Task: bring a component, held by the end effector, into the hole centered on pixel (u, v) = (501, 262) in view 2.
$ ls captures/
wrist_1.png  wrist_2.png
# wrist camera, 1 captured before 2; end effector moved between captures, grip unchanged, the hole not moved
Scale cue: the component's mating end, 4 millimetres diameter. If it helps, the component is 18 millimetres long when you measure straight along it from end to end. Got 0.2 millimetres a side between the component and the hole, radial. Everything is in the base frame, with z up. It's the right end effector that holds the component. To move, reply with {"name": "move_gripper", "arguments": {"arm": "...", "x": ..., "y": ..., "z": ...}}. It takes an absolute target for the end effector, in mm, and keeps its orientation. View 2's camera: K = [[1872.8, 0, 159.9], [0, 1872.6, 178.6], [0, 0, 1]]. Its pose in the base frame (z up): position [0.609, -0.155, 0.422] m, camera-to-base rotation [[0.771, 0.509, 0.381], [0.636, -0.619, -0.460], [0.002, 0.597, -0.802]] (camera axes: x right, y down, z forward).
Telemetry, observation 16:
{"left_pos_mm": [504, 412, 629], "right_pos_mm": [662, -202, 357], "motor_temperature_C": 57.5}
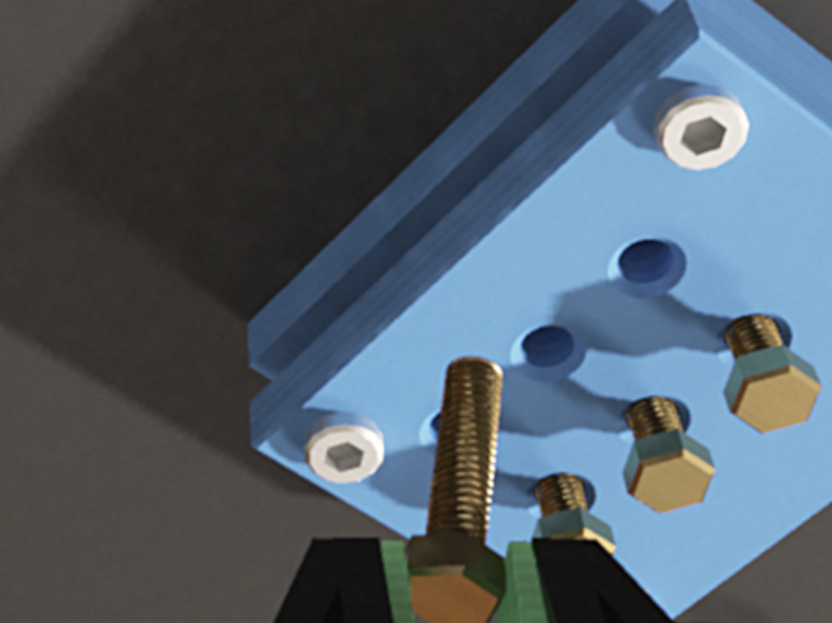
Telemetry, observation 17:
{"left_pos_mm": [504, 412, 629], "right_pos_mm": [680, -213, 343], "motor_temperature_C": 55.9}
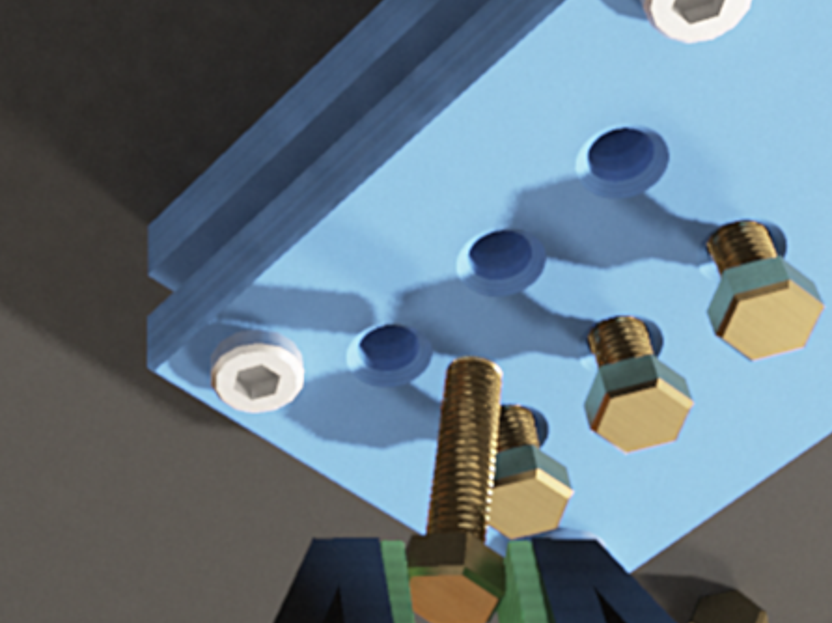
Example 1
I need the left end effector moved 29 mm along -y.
{"name": "move_gripper", "arguments": {"arm": "left", "x": 504, "y": 383, "z": 629}}
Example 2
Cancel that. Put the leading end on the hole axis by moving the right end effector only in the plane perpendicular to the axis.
{"name": "move_gripper", "arguments": {"arm": "right", "x": 677, "y": -207, "z": 343}}
